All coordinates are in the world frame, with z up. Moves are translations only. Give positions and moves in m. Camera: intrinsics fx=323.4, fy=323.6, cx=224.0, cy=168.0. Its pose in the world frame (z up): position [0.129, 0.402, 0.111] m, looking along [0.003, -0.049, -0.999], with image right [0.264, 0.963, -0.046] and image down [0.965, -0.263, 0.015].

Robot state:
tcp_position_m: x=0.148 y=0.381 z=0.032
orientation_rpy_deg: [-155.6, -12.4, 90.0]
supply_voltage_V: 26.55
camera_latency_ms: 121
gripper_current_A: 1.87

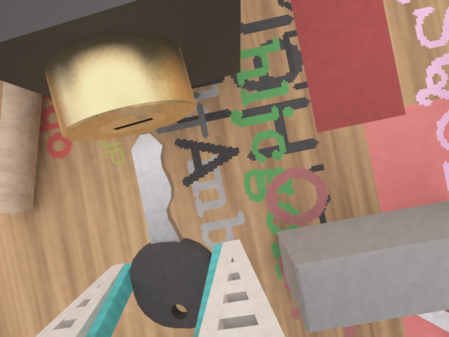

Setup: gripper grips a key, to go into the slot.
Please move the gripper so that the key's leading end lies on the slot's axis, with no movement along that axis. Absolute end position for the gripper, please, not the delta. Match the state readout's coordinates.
x=0.148 y=0.380 z=0.036
